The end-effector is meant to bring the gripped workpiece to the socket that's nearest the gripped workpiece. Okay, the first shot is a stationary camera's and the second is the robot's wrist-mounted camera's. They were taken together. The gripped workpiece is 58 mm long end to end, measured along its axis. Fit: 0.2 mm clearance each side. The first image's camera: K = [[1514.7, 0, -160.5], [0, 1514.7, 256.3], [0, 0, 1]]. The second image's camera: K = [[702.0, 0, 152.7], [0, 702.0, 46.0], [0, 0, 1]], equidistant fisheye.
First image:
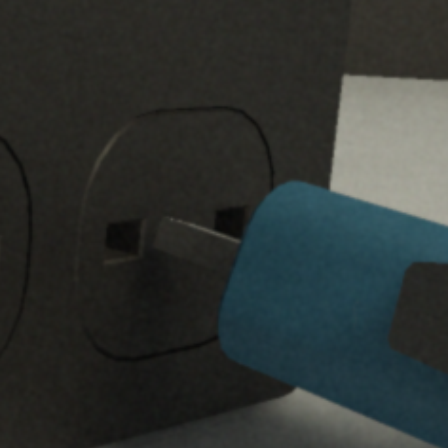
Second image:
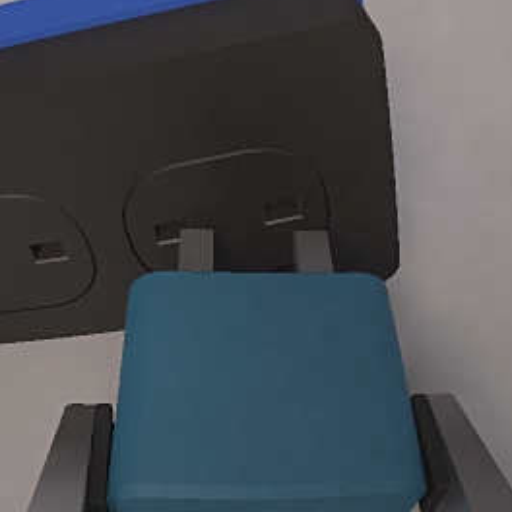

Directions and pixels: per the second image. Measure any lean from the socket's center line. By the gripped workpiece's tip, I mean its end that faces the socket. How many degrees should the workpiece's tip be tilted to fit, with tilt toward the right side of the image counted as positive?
-3°
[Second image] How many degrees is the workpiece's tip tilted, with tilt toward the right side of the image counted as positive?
3°
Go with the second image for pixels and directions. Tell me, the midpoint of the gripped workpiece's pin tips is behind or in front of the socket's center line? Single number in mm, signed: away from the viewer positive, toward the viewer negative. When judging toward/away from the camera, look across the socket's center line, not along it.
1.4
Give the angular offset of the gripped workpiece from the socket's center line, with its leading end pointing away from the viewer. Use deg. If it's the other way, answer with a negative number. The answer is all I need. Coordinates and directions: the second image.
-6
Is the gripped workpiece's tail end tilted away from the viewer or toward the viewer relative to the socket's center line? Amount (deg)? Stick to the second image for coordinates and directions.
6° away
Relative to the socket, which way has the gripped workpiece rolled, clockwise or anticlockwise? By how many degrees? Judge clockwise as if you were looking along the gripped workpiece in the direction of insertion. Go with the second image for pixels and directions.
14° clockwise
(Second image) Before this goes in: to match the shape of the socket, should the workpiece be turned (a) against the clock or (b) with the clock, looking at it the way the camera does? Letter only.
a
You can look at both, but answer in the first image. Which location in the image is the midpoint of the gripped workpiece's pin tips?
x=221, y=248
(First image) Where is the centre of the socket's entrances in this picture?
x=180, y=233
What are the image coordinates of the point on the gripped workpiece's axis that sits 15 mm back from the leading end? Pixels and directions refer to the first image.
x=317, y=282
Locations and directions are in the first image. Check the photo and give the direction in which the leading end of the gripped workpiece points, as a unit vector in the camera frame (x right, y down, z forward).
[-0.59, -0.28, 0.75]
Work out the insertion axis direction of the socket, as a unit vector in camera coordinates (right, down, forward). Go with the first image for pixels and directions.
[-0.64, -0.19, 0.74]
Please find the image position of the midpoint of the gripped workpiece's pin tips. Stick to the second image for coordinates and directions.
x=253, y=235
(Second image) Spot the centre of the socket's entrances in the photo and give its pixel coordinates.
x=227, y=222
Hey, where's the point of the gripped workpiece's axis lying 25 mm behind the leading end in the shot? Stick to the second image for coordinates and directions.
x=259, y=340
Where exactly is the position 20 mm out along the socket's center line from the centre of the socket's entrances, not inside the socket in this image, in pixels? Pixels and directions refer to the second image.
x=233, y=294
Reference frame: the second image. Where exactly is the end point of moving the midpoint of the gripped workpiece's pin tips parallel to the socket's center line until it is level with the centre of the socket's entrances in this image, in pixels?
x=251, y=224
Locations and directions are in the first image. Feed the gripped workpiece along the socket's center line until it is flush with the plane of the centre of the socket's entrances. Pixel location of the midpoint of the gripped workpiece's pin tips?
x=200, y=243
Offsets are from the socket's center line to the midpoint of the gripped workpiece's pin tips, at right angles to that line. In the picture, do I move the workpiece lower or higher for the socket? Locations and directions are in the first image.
Move it higher in the picture.
